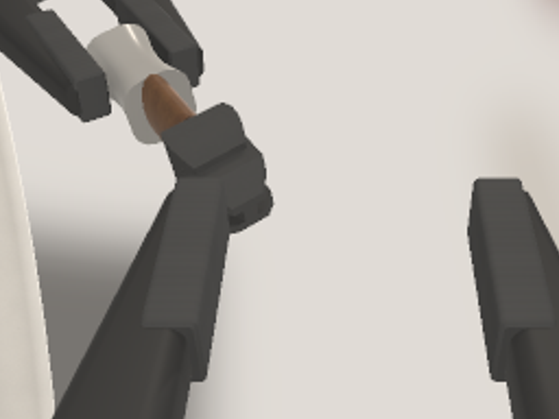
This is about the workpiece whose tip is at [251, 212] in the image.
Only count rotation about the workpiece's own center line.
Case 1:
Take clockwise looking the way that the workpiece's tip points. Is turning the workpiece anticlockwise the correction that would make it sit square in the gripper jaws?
yes
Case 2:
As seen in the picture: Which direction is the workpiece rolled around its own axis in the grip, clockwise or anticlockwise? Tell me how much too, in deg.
anticlockwise, 10°
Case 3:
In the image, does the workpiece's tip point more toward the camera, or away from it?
toward
